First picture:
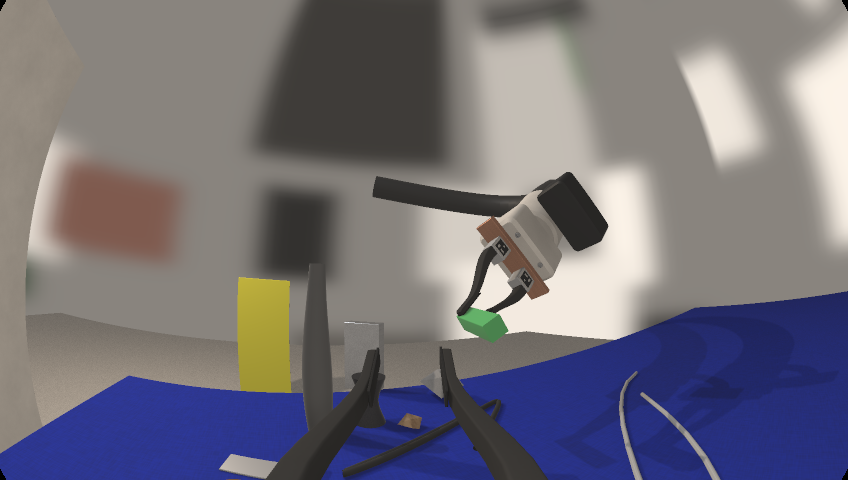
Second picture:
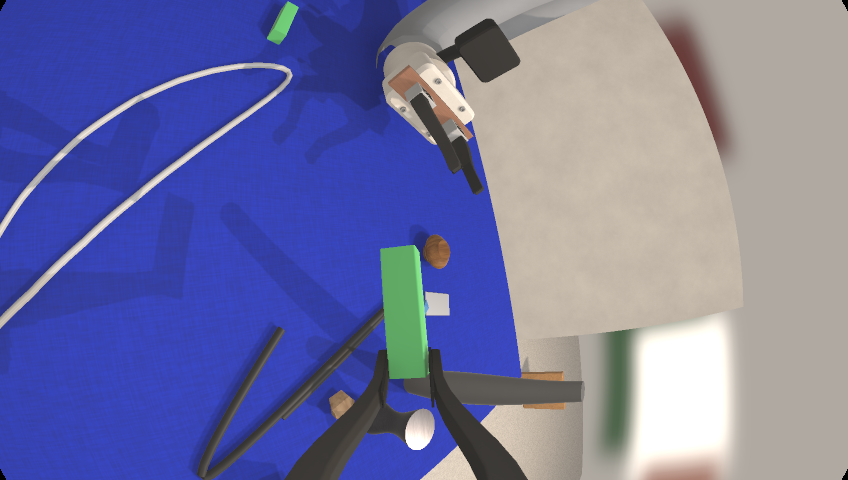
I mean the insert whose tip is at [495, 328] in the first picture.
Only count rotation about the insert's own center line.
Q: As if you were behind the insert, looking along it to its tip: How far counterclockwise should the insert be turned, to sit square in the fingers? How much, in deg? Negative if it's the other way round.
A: -8
